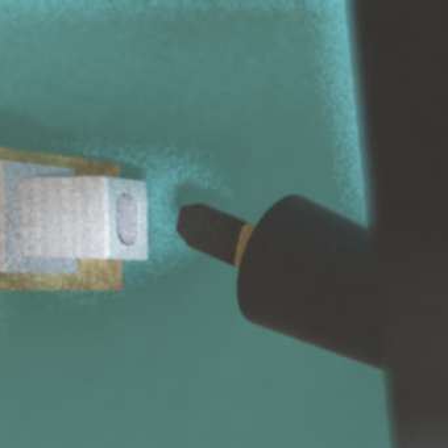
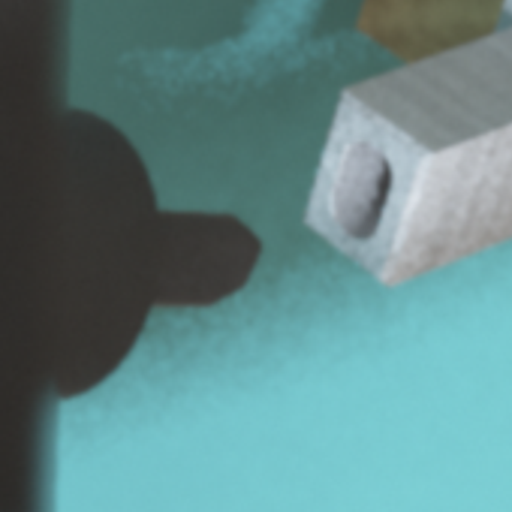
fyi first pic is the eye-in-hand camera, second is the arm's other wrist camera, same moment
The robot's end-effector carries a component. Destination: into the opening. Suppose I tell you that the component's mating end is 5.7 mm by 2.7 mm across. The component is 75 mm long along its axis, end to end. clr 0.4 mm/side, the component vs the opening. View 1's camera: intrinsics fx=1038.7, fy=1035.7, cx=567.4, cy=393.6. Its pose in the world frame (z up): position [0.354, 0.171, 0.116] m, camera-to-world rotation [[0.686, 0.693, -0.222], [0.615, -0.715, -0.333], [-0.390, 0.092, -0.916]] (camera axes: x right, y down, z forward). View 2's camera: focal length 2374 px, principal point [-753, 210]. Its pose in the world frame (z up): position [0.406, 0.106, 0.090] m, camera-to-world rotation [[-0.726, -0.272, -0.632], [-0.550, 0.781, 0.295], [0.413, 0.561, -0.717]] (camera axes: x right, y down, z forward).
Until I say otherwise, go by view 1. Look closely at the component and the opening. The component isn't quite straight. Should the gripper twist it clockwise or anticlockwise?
clockwise

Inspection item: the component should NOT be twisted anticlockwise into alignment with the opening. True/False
True

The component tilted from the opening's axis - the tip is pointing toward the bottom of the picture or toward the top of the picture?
up

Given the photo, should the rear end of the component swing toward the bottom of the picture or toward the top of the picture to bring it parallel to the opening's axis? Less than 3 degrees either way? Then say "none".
up

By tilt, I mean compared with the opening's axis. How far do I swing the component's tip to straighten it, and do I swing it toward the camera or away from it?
5°, away from the camera

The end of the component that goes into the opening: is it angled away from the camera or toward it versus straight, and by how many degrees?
Toward the camera, 5°

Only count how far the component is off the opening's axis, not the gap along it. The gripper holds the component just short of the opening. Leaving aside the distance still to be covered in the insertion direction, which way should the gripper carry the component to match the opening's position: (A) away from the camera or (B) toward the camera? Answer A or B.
A

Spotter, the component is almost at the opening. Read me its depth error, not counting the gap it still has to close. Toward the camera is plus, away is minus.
+2 mm
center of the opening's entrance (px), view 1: [128, 219]
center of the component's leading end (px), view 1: [182, 219]
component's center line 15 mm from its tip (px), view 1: [287, 264]
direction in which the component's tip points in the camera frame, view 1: [-0.89, -0.38, 0.23]
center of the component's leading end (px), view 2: [244, 261]
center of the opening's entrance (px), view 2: [360, 190]
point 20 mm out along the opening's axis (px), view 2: [82, 296]
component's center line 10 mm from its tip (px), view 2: [108, 256]
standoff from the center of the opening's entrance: 1.0 cm
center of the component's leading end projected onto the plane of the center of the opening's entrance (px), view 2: [384, 207]
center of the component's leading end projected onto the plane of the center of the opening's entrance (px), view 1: [117, 218]

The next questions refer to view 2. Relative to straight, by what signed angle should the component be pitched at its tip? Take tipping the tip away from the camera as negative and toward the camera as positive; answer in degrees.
+12°

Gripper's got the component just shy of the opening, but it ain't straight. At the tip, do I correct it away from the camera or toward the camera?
Toward

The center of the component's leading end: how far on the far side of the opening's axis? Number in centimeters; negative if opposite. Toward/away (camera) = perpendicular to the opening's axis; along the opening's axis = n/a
-0.1

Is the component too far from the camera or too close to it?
Too close to the camera, by 1 mm.
